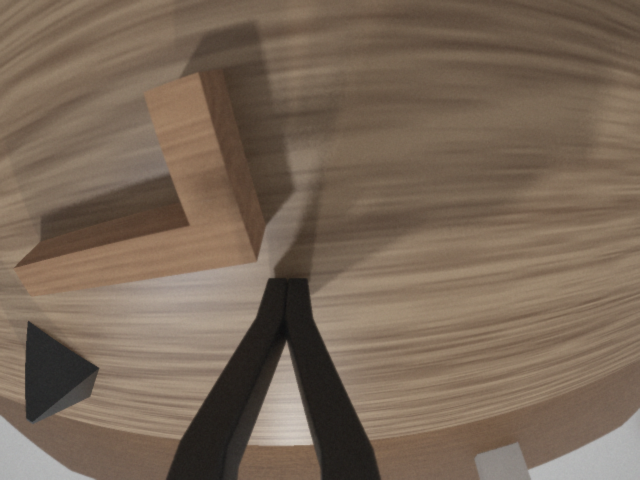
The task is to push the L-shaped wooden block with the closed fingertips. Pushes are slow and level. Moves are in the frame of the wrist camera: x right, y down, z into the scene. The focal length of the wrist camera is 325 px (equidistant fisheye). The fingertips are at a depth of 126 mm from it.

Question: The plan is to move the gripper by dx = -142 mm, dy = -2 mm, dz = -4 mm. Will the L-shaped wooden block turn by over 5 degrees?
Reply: No.
